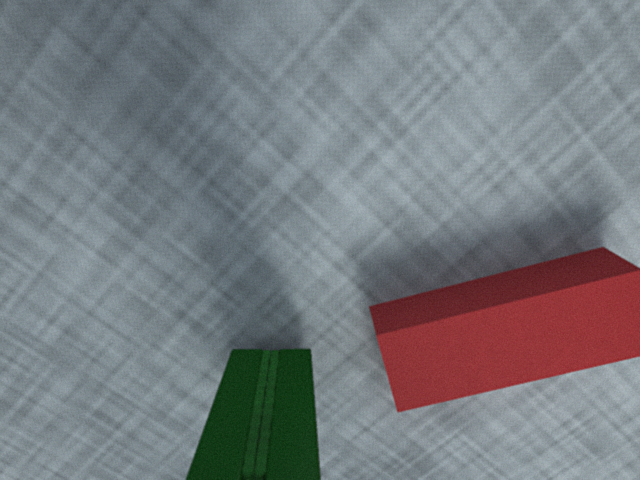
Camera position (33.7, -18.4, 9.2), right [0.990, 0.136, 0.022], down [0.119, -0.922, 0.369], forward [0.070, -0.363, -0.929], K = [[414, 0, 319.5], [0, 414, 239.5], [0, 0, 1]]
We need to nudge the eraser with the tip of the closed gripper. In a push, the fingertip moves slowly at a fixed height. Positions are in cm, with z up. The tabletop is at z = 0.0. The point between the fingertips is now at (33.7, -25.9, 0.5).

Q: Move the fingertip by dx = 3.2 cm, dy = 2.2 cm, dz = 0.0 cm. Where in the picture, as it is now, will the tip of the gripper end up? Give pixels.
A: (410, 322)

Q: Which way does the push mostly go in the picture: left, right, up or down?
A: right

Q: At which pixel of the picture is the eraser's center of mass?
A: (499, 330)

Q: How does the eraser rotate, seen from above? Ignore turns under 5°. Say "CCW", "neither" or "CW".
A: CW
